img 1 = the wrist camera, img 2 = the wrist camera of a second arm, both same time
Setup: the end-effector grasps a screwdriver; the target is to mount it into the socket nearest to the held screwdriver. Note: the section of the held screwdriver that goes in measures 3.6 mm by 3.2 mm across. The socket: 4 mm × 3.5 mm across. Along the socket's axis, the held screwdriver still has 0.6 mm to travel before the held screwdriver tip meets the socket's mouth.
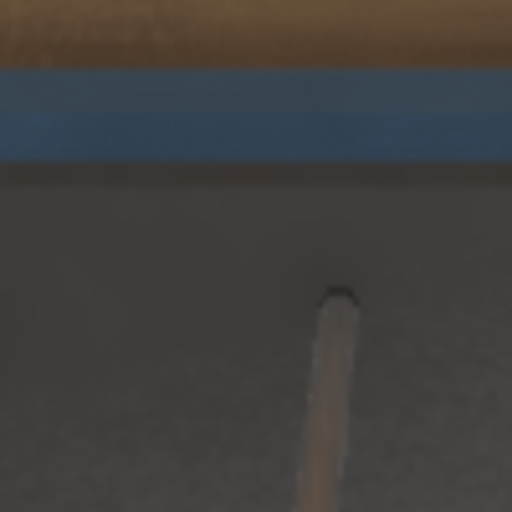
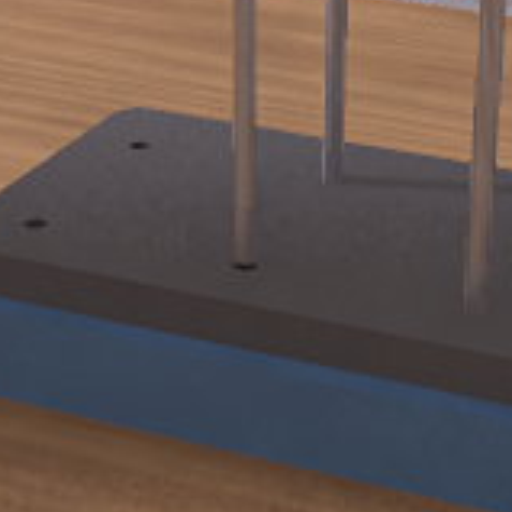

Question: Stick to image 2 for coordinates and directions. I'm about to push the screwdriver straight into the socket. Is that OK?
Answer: Yes. It's lined up and straight, so slide it straight in.
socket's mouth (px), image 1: (339, 307)
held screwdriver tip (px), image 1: (339, 309)
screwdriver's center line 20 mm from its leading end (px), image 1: (329, 391)
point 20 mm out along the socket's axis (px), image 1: (330, 388)
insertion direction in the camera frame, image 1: [0.00, -0.36, 0.93]
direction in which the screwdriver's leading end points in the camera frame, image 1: [0.00, -0.36, 0.93]
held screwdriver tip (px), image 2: (245, 261)
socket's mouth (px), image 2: (245, 265)
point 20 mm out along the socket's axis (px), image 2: (244, 145)
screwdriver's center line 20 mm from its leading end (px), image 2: (244, 142)
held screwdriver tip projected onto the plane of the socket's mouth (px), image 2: (245, 265)
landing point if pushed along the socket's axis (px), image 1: (339, 307)
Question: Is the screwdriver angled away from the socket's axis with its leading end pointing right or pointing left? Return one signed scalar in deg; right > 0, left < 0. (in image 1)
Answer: 0
